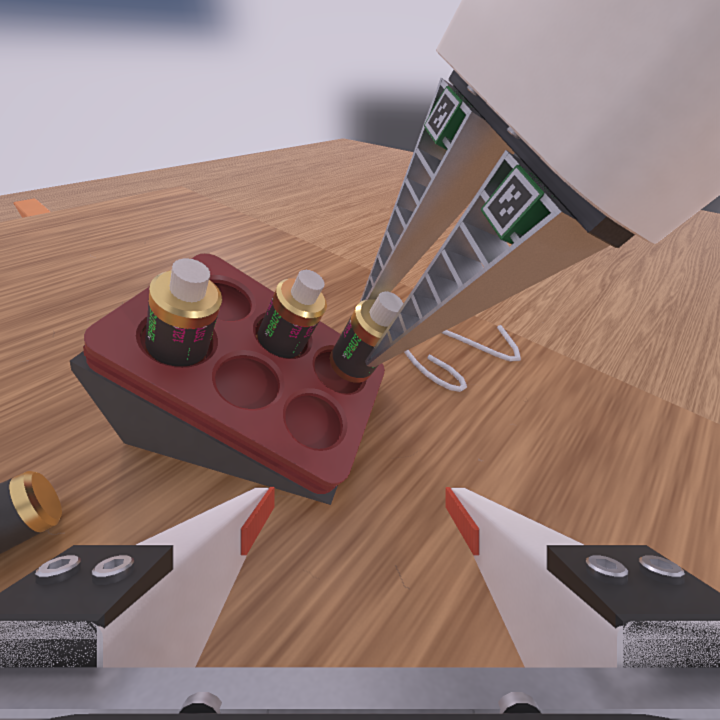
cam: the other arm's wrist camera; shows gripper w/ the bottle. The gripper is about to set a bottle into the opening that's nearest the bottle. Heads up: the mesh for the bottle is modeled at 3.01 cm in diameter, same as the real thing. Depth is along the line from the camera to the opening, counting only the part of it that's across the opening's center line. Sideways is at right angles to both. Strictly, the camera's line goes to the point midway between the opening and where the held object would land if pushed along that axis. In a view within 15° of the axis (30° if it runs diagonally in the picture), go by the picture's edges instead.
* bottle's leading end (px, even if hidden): (350, 364)
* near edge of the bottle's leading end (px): (341, 376)

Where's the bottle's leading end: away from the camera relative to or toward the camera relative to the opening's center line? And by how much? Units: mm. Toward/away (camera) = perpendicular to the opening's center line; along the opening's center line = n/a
away, 7.3 mm
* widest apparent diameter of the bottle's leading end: 39 px
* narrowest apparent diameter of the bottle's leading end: 29 px

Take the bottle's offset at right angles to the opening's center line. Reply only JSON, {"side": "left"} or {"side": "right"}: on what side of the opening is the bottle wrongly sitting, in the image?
{"side": "right"}
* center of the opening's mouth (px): (340, 368)

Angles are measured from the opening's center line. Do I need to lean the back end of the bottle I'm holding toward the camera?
No.
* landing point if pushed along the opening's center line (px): (349, 365)
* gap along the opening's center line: 1.3 mm
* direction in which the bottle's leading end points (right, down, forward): [-0.39, 0.58, 0.72]

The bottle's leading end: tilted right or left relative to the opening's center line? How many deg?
right, 4 degrees

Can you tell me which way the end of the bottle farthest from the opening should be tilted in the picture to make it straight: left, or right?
Right
